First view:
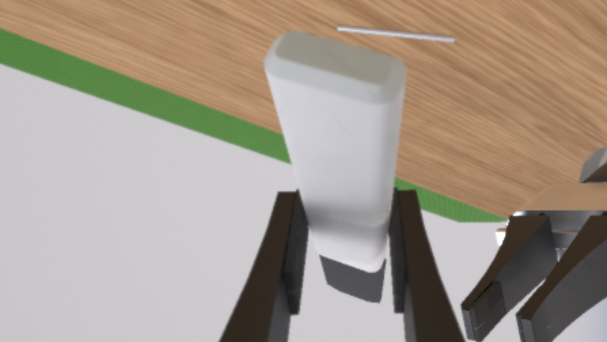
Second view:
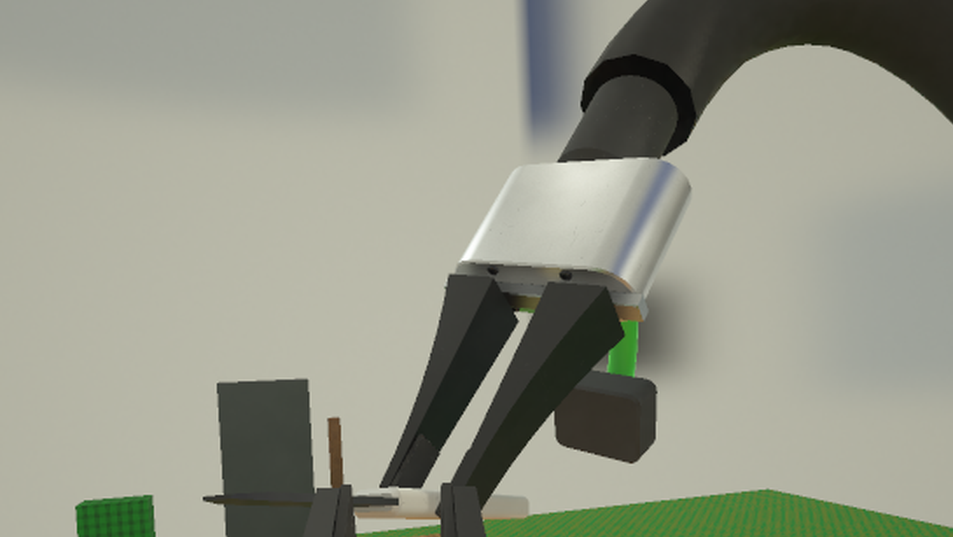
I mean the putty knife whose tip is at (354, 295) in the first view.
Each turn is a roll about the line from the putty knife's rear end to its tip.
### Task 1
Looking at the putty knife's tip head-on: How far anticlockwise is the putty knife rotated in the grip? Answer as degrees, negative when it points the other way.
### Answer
20
